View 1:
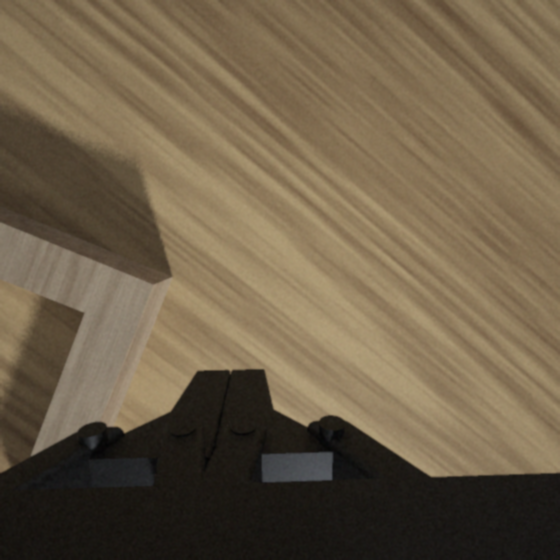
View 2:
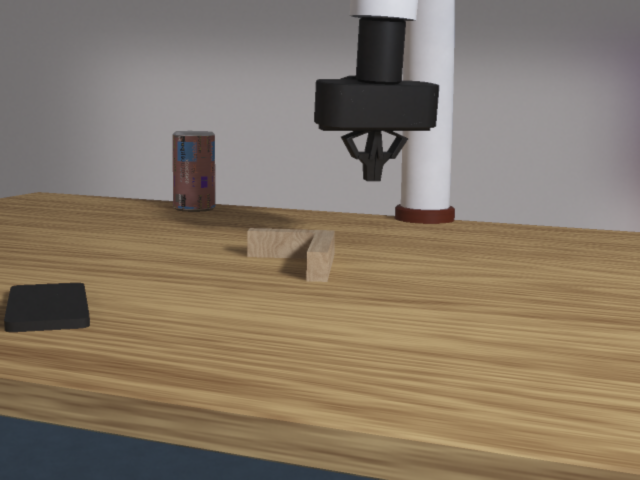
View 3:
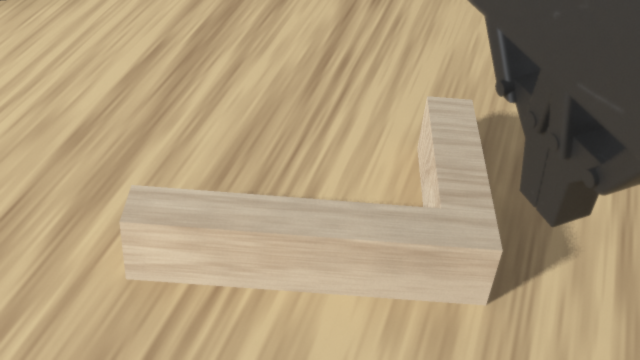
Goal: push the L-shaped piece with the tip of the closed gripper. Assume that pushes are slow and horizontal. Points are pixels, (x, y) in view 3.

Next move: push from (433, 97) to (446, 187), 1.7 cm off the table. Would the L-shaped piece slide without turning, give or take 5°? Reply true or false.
false
